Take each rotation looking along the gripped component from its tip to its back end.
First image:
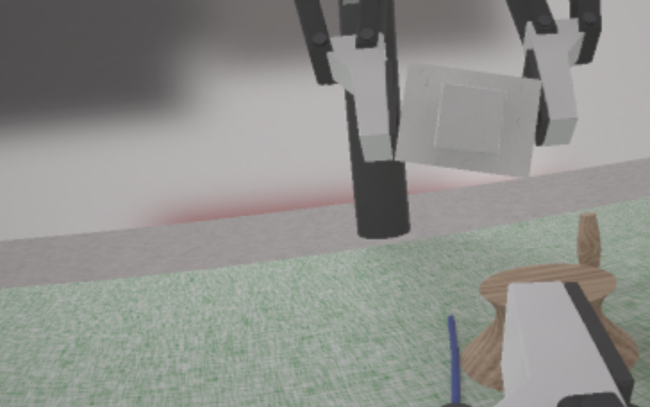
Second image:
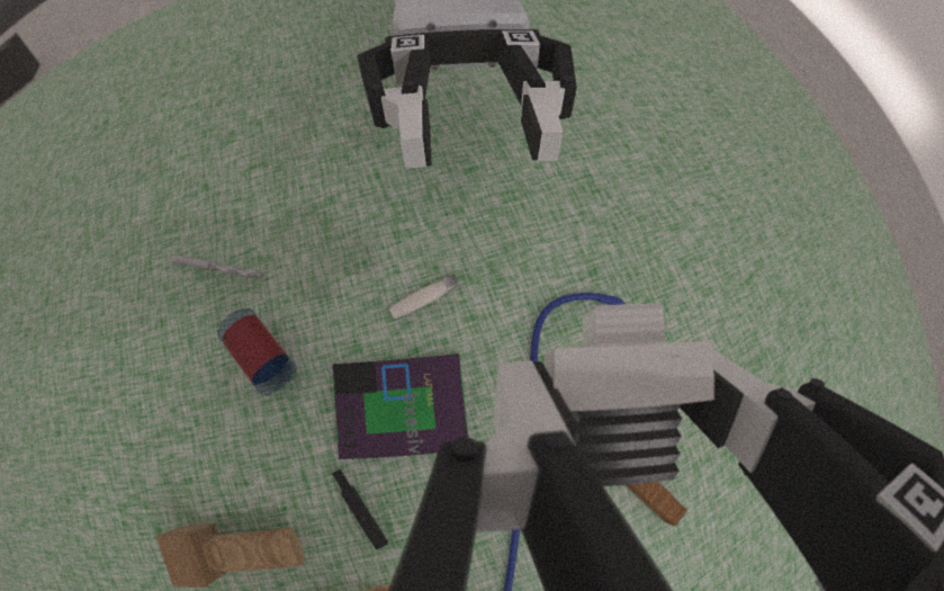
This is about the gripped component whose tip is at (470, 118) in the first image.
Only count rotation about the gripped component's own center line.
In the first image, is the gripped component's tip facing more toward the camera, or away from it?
toward
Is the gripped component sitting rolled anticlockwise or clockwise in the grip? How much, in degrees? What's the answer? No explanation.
12.7 degrees clockwise
